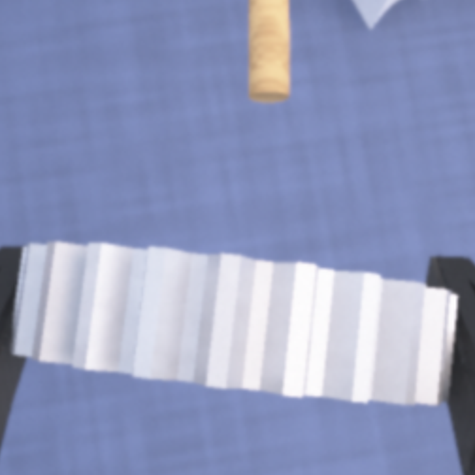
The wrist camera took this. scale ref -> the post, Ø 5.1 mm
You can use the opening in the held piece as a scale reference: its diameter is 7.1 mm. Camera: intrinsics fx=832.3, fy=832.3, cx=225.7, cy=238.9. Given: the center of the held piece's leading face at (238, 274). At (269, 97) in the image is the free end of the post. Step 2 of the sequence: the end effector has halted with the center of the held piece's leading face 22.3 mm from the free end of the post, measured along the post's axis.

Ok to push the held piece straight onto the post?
No. Swing the held piece's tail end 6.4° right, pivoting on its leading end. Shift the held piece 4 mm right. Then slide it straight on.

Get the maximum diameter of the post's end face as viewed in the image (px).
40 px

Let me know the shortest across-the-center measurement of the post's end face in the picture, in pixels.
11 px

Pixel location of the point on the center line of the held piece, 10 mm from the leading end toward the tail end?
(229, 356)

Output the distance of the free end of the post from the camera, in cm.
10.6 cm

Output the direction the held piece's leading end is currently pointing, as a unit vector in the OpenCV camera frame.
[0.11, -0.99, 0.11]

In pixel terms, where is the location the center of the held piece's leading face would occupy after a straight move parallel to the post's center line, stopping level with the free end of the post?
(238, 97)
